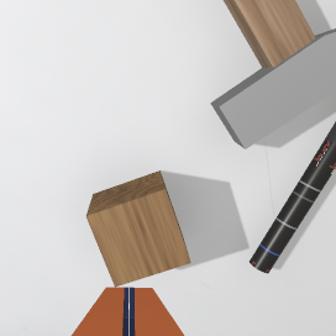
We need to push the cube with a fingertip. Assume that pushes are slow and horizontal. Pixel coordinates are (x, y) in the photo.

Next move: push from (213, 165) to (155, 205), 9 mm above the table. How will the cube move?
It slides along with almost no turn.
